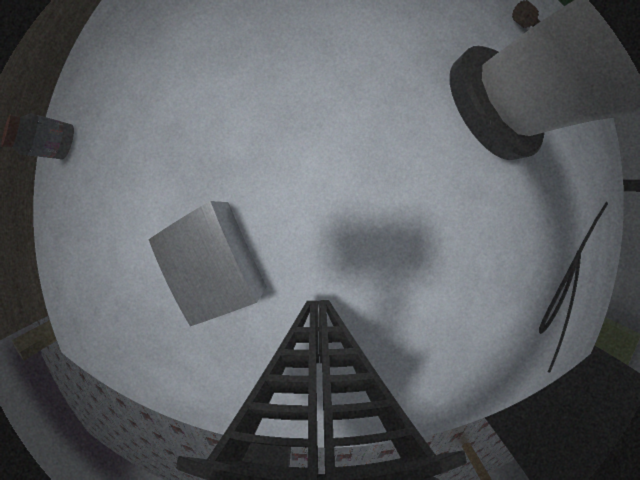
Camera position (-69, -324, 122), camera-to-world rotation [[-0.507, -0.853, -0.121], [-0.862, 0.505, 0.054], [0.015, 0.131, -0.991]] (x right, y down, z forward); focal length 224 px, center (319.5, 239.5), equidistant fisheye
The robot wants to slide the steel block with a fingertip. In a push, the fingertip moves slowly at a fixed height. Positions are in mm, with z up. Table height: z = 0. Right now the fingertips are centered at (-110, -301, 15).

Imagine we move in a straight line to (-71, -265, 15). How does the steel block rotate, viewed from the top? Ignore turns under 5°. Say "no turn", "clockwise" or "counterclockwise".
clockwise
